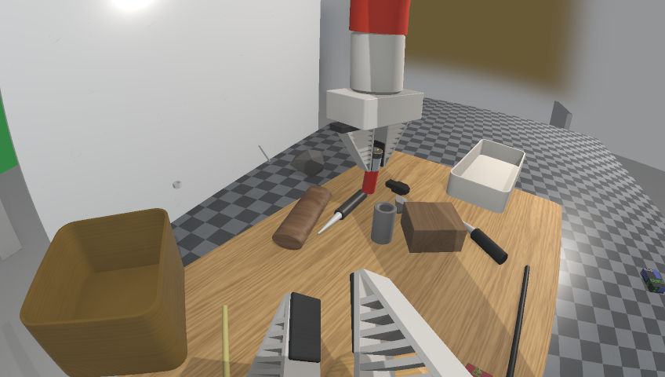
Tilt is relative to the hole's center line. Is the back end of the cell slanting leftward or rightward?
It slants rightward.

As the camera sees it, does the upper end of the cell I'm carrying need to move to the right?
No

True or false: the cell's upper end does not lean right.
false

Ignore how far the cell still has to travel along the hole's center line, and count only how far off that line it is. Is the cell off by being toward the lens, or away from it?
Away from the lens, 14.2 mm.

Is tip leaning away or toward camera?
away

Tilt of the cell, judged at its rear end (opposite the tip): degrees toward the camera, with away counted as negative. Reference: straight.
6°

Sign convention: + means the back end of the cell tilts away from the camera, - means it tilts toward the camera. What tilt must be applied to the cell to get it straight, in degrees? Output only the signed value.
+6

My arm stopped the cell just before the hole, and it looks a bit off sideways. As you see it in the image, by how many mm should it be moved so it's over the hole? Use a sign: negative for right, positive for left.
-20.6 mm

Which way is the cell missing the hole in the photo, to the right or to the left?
It's missing it to the left.
